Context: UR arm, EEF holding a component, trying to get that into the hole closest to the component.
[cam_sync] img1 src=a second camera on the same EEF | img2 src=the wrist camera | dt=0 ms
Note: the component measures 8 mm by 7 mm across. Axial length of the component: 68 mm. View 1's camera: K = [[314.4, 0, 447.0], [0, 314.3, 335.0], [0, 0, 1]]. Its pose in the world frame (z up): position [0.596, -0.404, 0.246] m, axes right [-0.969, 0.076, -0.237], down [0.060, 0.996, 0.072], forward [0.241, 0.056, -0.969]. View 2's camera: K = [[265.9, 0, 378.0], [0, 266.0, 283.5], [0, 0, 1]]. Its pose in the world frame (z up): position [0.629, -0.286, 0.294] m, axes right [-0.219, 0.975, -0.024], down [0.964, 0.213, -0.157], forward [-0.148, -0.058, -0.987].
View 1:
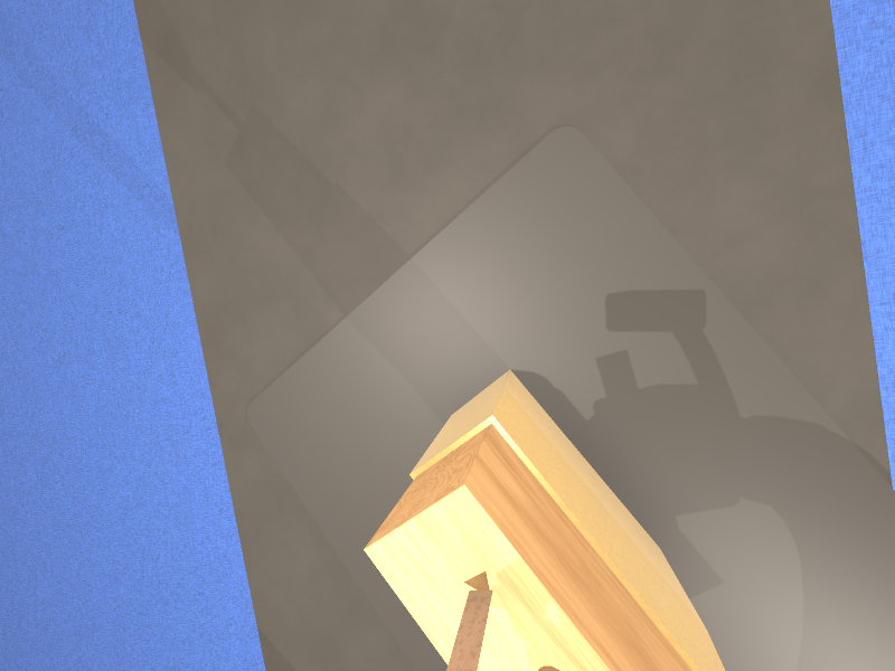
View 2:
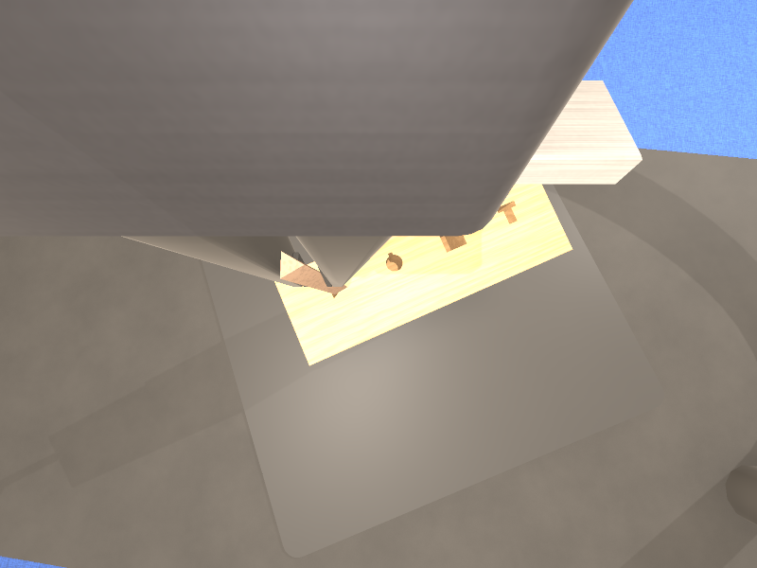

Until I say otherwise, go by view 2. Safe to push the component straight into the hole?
Not yet. Tilt the component's rear end 5 deg right and 2 deg down in the image, pivoting on its tip. Roll it 24 deg counterclockwise, as seen from its rear end. Move the component 3 mm left and 1 mm down in the image. Then slide it straight in.
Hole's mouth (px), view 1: [480, 583]
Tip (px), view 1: [482, 597]
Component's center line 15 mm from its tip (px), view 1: [472, 643]
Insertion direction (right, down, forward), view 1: [0.31, -0.14, 0.94]
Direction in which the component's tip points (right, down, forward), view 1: [0.30, -0.04, 0.95]
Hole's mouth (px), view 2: [335, 288]
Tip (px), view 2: [339, 287]
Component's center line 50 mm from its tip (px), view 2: [309, 273]
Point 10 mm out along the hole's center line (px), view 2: [332, 287]
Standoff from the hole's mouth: 2 mm
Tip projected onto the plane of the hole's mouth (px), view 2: [339, 287]
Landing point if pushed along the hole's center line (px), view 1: [484, 591]
